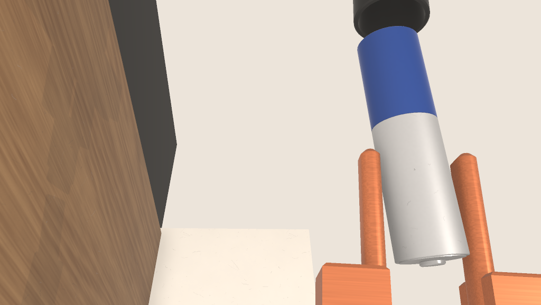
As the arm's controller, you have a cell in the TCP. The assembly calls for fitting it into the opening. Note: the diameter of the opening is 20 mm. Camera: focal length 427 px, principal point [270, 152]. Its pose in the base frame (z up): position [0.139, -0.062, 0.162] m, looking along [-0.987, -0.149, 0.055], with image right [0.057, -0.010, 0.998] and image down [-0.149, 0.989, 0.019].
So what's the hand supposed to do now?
Swing the cell's rear end 7° left and 5° to the near side, pivoting on its tip. Shift the cell 1.7 mm right and 1.9 mm to the near side. Then guide it straight in.
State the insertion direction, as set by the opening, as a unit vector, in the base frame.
[-0.26, -0.96, 0.06]
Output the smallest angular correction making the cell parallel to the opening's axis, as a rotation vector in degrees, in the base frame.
[-8, 2, -3]
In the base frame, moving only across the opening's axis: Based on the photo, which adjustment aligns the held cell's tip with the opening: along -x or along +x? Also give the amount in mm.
+x, 2.3 mm
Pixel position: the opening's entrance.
[391, 20]
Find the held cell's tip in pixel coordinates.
[386, 43]
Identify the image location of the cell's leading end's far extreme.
[387, 58]
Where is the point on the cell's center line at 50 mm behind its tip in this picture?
[419, 202]
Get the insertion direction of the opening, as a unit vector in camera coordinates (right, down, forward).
[0.06, -0.91, 0.40]
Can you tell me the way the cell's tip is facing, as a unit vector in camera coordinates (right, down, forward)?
[-0.08, -0.93, 0.35]
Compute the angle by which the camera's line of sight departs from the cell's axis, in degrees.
58°
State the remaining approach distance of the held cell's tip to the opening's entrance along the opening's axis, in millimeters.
7.0 mm
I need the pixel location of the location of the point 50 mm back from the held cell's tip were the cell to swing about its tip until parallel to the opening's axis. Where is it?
[397, 200]
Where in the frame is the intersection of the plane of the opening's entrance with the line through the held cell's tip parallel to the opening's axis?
[385, 25]
